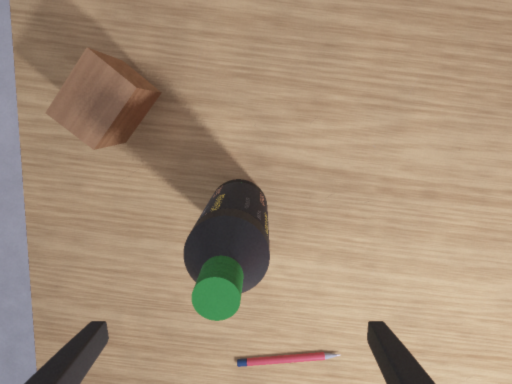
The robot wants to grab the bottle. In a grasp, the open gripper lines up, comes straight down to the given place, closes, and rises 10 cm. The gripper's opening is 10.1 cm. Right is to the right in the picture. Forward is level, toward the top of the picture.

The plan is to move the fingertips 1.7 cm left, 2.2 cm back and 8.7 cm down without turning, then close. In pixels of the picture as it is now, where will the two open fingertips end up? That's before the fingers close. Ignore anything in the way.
(147, 270) and (296, 270)

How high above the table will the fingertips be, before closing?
14.3 cm

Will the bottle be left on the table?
No

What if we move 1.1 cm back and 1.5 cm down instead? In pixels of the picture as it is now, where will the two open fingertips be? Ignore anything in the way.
(127, 329) and (353, 329)
